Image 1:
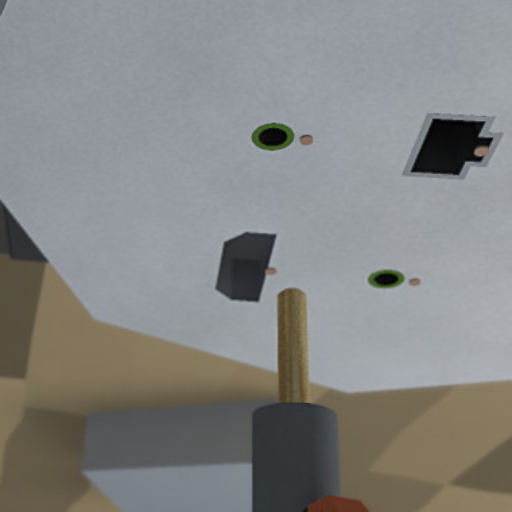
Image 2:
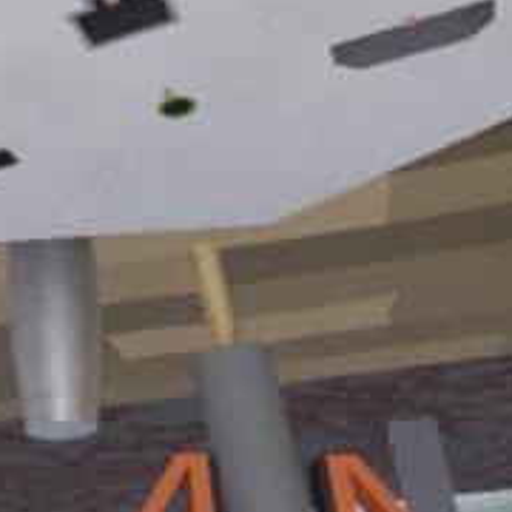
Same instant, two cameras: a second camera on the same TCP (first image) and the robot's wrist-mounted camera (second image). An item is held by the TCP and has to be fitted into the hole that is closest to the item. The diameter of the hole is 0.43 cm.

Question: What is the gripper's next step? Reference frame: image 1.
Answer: Tilt the item's rear end 5° towards the camera, pivoting on its leading end. Shift the item 2.5 mm left and 1.8 mm towards the camera. Then guide it straight in.

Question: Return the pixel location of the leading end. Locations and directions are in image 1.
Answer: (291, 292)

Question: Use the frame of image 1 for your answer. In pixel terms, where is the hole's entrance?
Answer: (272, 136)

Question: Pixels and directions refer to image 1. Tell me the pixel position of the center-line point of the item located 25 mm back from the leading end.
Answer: (295, 469)

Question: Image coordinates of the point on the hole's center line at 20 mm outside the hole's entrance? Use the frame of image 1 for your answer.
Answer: (272, 246)

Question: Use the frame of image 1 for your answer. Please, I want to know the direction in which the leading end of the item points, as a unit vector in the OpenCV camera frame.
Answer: [0.10, -0.89, 0.45]

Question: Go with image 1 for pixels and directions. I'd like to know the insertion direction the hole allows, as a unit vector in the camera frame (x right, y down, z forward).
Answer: [0.13, -0.84, 0.52]

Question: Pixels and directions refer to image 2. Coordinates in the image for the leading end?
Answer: (202, 245)

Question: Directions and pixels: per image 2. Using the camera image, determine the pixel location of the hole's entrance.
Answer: (177, 107)

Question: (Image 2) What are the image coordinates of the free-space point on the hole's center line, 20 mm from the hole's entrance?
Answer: (192, 215)

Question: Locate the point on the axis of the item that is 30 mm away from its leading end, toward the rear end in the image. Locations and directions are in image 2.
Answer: (250, 443)

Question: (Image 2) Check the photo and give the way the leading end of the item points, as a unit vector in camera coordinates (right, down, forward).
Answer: [-0.12, -0.85, 0.51]

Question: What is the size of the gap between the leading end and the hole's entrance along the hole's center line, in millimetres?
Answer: 26.5 mm

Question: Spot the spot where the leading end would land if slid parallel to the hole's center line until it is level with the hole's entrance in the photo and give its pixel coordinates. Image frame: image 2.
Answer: (180, 96)

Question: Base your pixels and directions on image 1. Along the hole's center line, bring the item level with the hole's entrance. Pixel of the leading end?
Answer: (290, 143)
